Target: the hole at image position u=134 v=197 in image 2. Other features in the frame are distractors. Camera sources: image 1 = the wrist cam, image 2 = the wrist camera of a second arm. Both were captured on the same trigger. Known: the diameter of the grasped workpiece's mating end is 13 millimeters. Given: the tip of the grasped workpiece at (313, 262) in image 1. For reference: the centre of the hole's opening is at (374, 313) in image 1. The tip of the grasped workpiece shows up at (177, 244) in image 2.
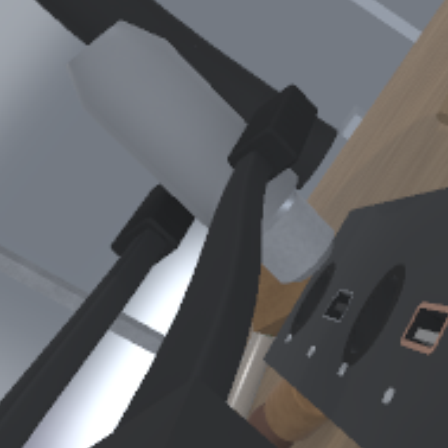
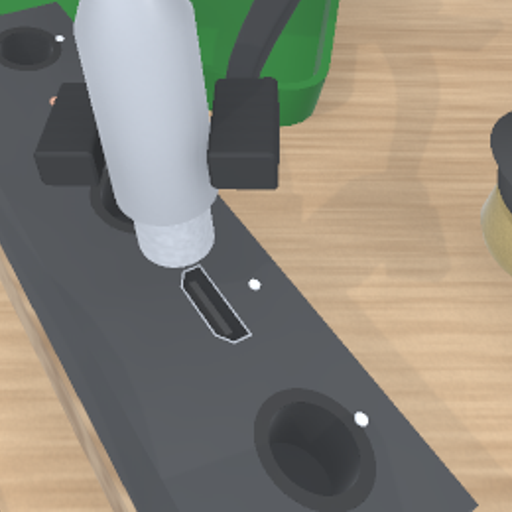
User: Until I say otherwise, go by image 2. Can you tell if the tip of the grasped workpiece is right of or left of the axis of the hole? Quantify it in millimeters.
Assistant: 9.5 mm right
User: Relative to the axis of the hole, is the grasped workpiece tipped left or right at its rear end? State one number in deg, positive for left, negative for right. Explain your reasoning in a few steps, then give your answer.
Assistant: Leading end at (177, 244)
30 mm back along its center line: (150, 111)
If it were straight, that would be at (208, 119)
The difference has a component of 57.8 px left
At about 6.77 px/mm, that's 57.8 / 6.77 = 8.5 mm
Its rear end leans asin(8.5 / 30) = 16° that way, so its leading end points right
Answer: 16
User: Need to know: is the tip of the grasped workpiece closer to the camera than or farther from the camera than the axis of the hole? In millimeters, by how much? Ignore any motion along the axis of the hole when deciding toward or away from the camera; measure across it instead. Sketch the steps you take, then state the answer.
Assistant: Image 2: leading end at (177, 244), hole at (134, 197)
Image 1: leading end at (313, 262), hole at (374, 313)
Let g be the gap along the axis, d the offset away from image 2's camera, and s the offset to the right in image 2
s ≈ 9.5 mm
In image 2 it looks -6.3 mm out along the axis: 0.66 g + 0.75 d - 0.04 s = -6.3
In image 1 it looks 14.3 mm out along the axis: 0.97 g - 0.2 d + 0.16 s = 14.3
Solving: g = 9.8 mm, d = -16.5 mm
Answer: 16.5 mm closer
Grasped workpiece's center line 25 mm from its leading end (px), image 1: (217, 166)
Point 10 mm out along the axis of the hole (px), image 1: (321, 283)
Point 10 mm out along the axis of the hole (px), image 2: (140, 163)
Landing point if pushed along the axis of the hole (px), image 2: (169, 277)
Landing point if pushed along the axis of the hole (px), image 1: (358, 288)
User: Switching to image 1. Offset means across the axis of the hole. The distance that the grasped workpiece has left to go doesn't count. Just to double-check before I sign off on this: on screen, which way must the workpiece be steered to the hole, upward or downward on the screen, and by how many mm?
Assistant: Downward, 2.3 mm
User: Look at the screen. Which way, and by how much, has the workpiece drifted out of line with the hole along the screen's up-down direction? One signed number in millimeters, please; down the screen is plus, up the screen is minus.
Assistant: -2.3 mm
